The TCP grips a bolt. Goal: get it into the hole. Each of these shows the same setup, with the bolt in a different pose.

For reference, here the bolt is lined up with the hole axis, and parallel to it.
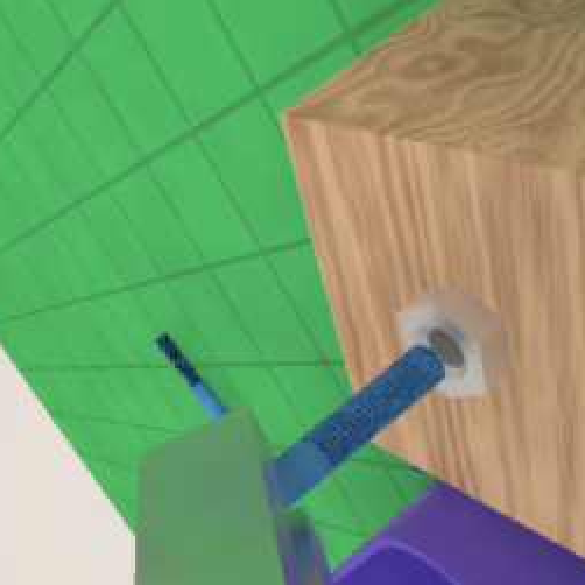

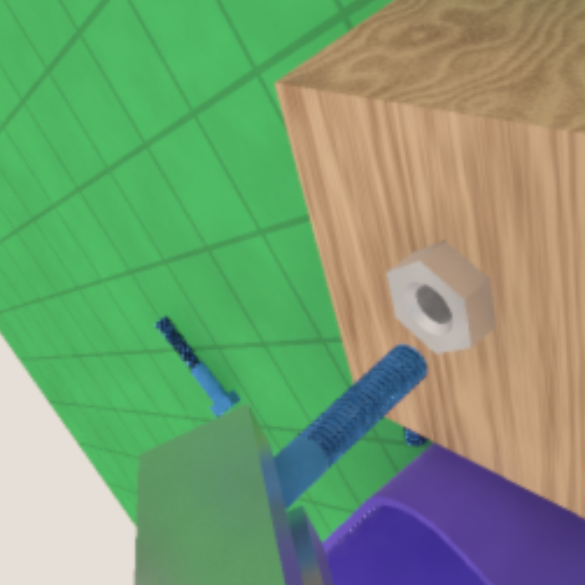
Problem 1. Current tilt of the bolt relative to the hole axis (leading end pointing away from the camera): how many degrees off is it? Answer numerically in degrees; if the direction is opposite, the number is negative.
7
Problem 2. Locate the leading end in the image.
(410, 361)
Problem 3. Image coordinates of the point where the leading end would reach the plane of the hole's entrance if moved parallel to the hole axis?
(449, 329)

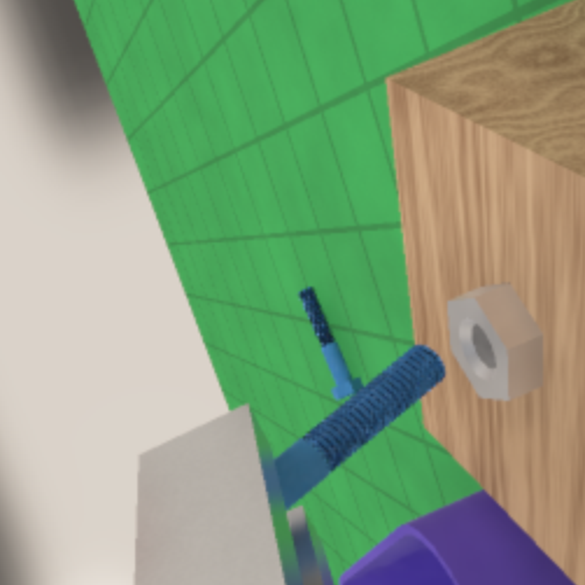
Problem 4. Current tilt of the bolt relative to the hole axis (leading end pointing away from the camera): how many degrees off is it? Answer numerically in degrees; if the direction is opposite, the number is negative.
11
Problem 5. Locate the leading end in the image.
(429, 362)
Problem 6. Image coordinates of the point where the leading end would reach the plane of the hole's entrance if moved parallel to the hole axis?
(471, 343)
